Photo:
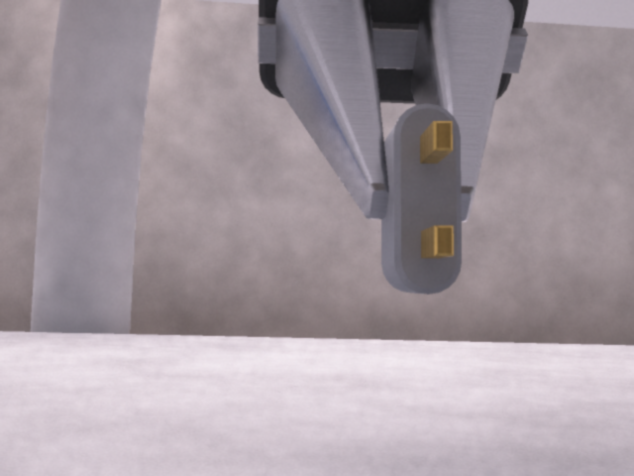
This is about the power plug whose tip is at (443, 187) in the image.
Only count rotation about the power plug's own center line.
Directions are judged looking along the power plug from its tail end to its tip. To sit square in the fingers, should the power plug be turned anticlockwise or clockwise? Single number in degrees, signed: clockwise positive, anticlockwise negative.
-2
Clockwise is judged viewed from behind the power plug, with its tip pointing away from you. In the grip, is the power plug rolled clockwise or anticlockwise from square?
Clockwise
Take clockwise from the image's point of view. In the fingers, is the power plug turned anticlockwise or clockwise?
Anticlockwise
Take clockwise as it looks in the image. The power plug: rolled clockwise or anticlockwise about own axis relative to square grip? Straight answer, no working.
Anticlockwise
